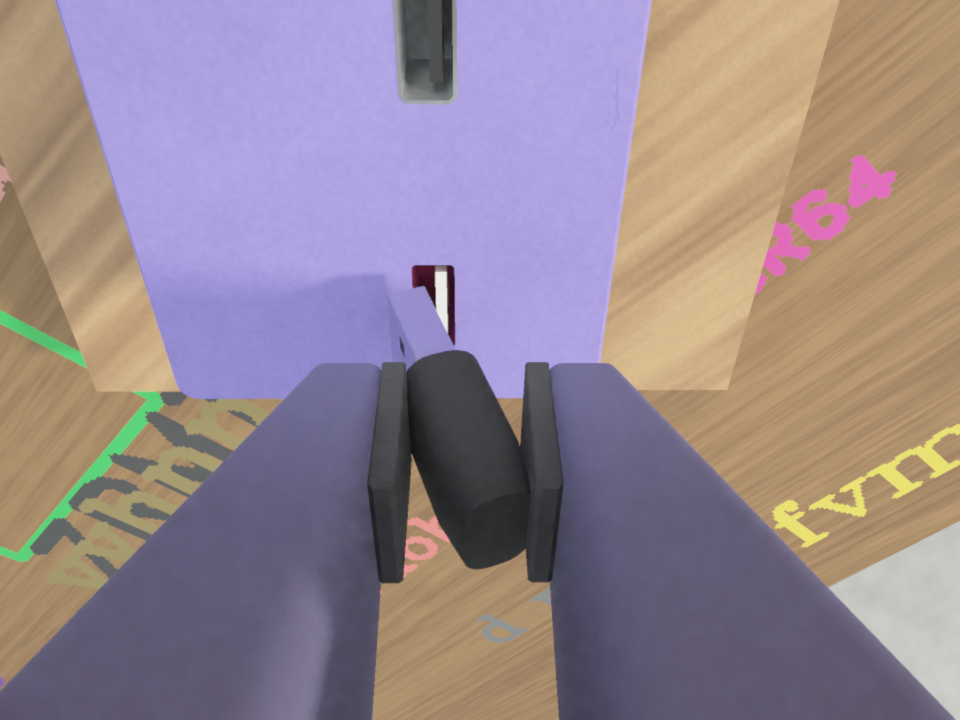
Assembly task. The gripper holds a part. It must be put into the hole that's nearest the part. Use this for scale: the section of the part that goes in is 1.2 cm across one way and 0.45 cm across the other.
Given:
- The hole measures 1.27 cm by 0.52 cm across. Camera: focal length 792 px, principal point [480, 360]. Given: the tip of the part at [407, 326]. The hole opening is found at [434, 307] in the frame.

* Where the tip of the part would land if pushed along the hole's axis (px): [409, 307]
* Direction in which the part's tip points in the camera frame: [-0.35, -0.68, 0.65]
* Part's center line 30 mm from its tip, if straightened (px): [390, 527]
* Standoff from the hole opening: 3.9 mm
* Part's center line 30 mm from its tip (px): [497, 530]
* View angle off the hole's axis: 36 deg
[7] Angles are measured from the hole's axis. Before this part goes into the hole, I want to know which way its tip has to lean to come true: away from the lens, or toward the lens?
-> Away from the lens
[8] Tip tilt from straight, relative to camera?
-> 4° toward the camera.
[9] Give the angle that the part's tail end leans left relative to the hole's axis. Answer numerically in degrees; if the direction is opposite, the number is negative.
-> -20
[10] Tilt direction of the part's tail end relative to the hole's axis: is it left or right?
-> Right
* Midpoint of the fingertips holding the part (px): [465, 411]
